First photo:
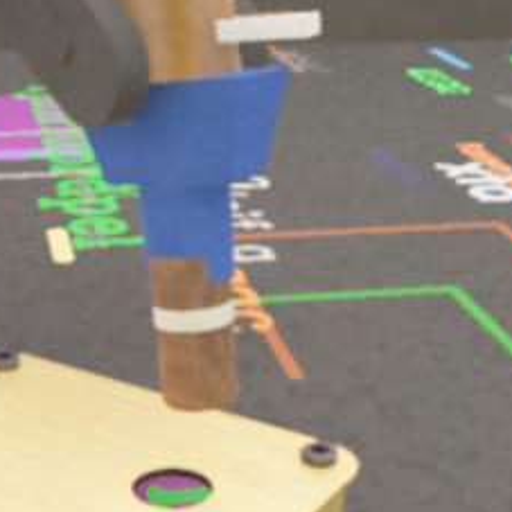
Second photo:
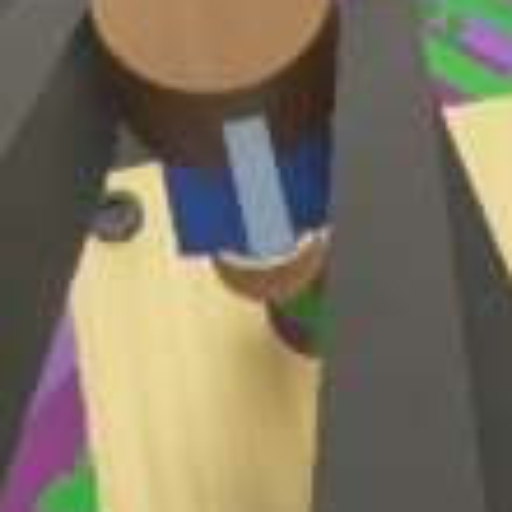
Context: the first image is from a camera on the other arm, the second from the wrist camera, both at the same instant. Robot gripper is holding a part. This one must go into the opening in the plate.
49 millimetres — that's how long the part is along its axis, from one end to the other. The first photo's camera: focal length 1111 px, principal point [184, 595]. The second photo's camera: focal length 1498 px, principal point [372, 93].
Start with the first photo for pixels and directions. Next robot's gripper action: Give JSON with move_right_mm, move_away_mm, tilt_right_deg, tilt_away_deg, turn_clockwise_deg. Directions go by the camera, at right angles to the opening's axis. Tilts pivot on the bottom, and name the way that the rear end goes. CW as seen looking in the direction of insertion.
{"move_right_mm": -3.6, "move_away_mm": -3.6, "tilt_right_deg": 5, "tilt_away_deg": -7, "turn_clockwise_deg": 0}
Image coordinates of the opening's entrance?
[172, 487]
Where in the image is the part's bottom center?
[200, 400]
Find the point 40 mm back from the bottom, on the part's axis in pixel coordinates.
[174, 63]
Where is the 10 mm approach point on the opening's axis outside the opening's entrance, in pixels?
[172, 420]
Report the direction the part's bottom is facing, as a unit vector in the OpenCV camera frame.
[0.08, 0.87, 0.48]
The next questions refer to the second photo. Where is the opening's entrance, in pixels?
[326, 302]
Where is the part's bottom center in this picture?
[267, 248]
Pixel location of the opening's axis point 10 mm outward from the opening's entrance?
[326, 254]
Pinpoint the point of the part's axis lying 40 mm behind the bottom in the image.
[225, 51]
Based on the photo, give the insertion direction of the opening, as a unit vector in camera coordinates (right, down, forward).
[-0.02, 0.53, 0.85]
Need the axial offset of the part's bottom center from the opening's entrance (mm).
11 mm
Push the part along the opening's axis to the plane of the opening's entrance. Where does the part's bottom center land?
[272, 302]
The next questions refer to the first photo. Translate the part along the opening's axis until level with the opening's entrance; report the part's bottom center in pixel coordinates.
[199, 474]
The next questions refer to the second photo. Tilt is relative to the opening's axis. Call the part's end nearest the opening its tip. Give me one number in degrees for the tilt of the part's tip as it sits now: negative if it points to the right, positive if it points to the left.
-2°
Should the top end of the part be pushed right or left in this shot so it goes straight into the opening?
Right.
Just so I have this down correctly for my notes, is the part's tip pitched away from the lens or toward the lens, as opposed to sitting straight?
Away
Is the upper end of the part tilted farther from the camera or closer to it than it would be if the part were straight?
closer
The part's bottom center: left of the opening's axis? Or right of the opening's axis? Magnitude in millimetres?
left, 5 mm
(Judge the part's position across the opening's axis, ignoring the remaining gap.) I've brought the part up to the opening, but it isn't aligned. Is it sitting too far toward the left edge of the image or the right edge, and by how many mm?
The left edge, 5 mm
